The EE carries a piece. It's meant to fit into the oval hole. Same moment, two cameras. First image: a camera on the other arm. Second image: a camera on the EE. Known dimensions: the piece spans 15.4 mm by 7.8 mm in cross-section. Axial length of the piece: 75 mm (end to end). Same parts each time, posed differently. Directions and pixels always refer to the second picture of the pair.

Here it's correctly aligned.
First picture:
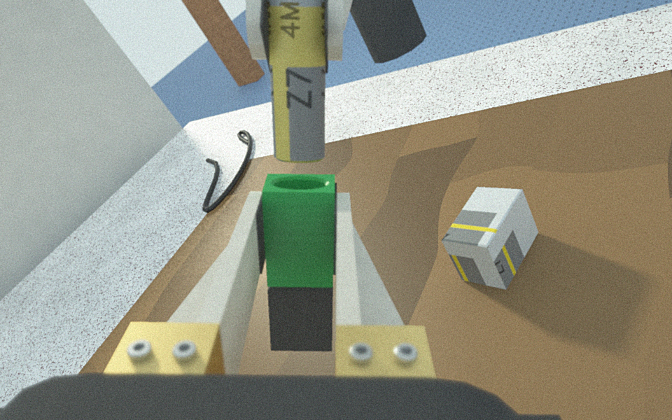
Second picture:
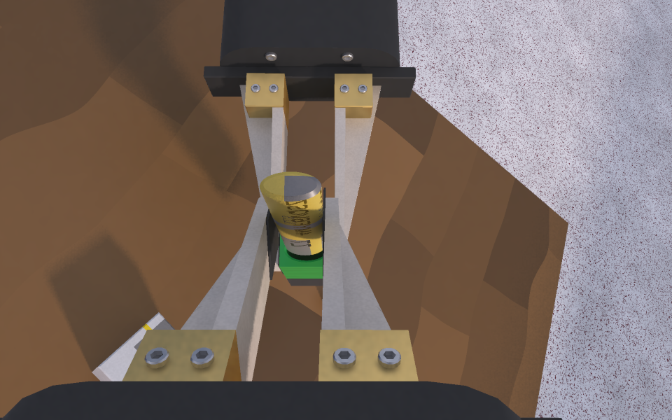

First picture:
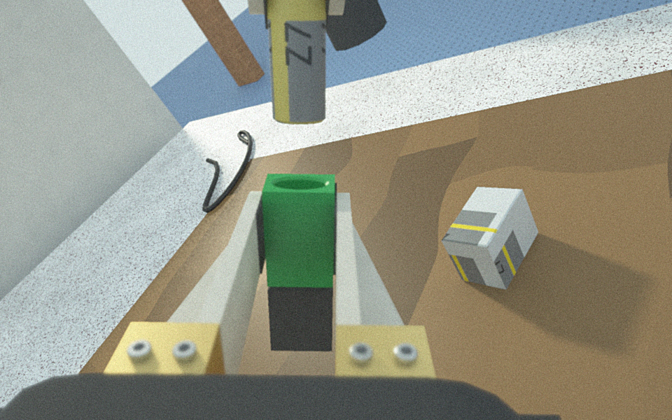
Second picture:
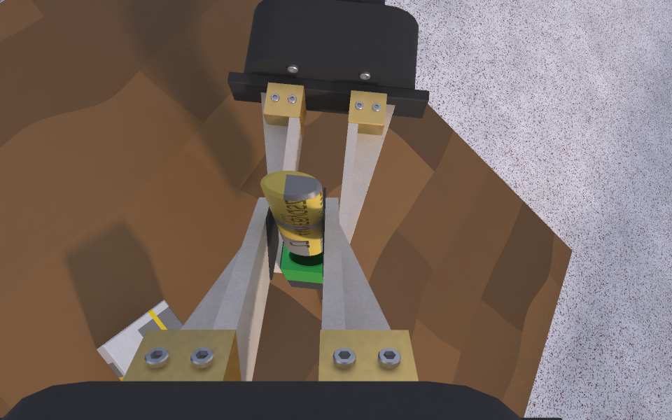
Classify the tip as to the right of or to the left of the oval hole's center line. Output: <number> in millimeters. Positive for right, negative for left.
-0.1
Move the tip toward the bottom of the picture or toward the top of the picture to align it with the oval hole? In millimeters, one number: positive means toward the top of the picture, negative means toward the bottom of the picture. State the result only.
0.0
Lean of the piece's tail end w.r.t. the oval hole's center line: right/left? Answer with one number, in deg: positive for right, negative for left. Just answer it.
0
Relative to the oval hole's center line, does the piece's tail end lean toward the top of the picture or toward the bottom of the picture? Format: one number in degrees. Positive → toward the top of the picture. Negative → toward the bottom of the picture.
0
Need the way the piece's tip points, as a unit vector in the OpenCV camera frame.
[-0.01, 0.28, 0.96]

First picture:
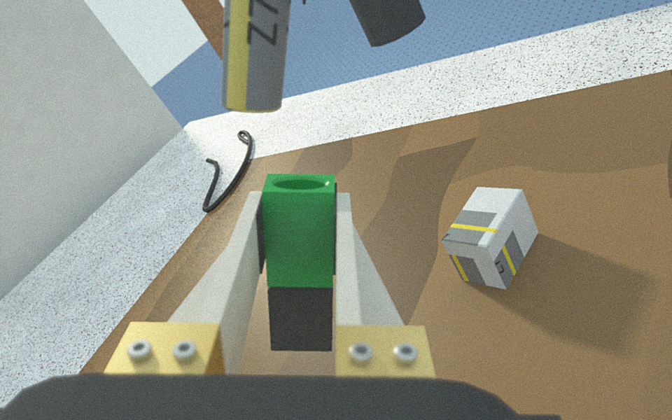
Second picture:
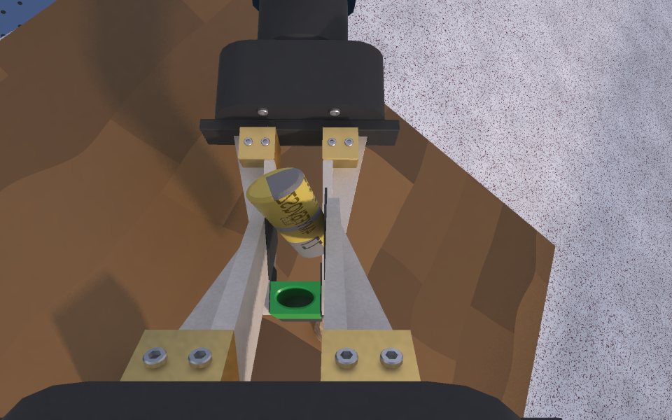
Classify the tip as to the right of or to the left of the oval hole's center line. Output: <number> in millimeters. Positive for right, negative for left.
10.6
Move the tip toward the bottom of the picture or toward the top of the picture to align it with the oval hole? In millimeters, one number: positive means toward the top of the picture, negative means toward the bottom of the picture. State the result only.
-16.8
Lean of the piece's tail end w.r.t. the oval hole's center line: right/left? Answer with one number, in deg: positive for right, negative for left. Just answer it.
-7
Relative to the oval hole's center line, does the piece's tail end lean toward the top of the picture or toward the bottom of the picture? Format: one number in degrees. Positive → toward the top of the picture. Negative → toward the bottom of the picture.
1
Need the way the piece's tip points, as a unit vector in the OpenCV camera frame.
[0.11, 0.28, 0.95]

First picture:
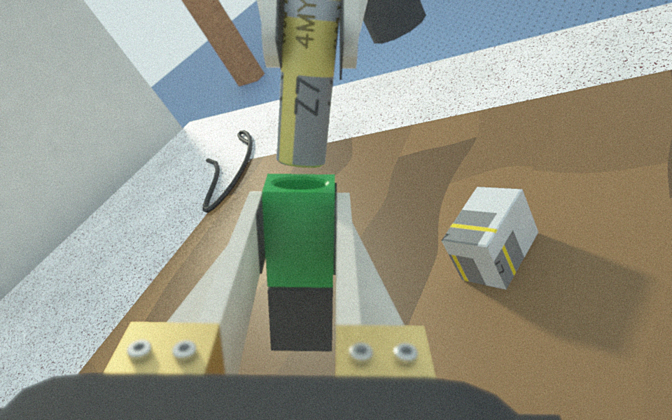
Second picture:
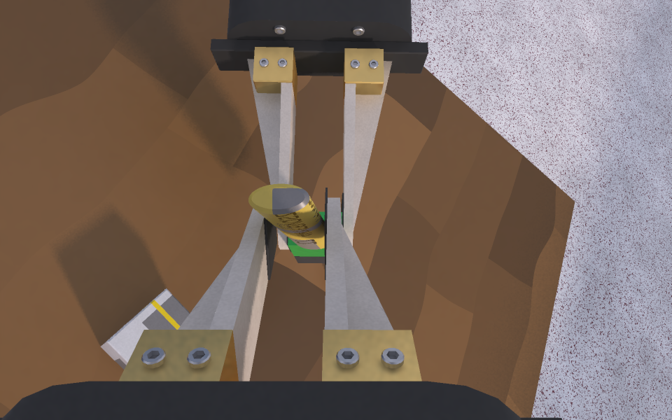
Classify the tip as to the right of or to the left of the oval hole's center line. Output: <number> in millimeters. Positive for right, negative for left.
0.0
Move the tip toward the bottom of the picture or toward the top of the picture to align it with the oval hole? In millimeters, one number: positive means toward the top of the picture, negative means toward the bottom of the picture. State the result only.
5.3
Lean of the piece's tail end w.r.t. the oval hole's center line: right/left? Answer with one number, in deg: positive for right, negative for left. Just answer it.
-5
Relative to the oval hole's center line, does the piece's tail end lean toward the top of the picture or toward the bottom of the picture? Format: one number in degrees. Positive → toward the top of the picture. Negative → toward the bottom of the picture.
-1
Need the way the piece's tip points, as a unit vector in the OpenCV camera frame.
[0.08, 0.20, 0.98]

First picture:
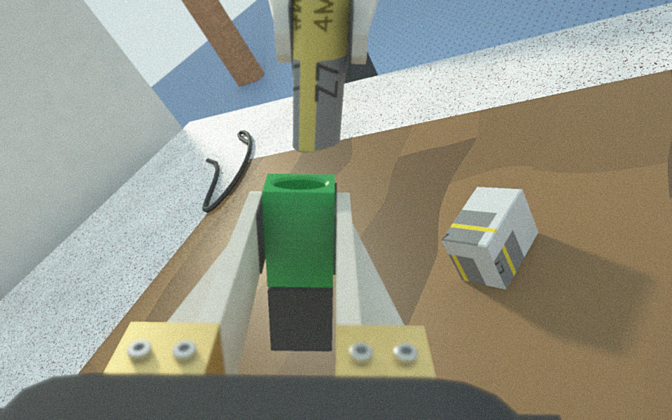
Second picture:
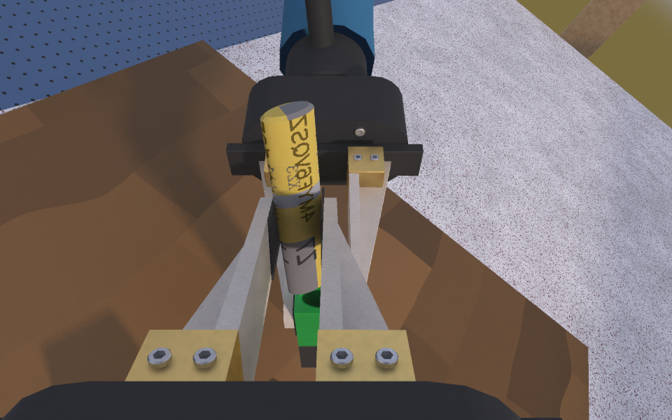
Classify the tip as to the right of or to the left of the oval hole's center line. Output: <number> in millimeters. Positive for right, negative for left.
-5.2
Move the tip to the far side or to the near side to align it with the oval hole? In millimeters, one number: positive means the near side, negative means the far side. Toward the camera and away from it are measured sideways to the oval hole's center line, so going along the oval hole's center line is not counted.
-1.0
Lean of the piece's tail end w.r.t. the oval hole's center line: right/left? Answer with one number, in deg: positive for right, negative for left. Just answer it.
-2
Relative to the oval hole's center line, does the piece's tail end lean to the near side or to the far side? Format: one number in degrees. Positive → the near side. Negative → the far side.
-11
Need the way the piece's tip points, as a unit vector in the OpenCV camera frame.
[0.04, 0.73, 0.68]

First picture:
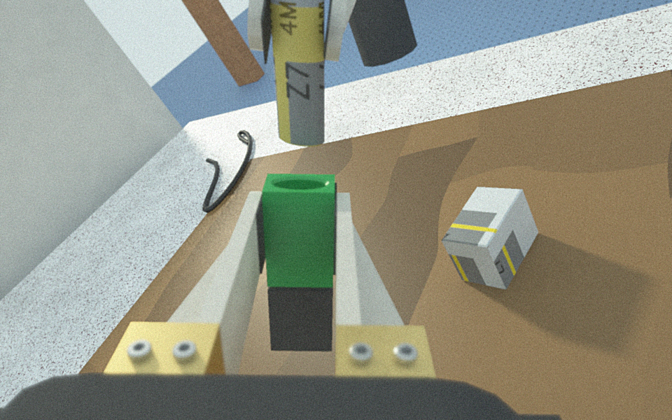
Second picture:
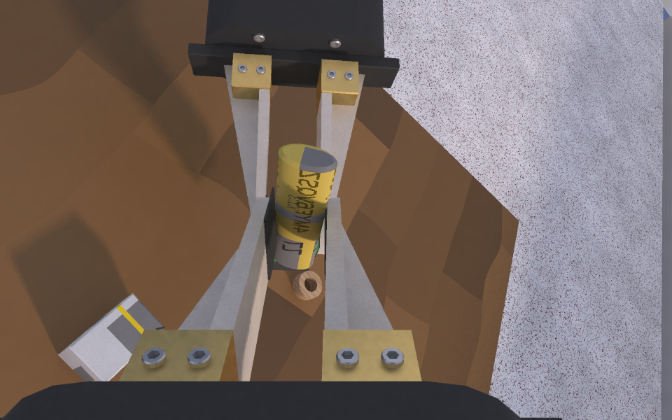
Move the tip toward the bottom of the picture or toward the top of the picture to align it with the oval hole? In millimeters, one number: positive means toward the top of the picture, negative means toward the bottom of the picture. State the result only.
13.4
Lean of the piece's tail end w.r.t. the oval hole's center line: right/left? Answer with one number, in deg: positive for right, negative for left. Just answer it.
0
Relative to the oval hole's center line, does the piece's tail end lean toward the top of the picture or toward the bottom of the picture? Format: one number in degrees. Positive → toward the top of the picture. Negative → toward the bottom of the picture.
11
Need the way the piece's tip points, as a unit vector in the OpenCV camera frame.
[-0.13, 0.44, 0.89]
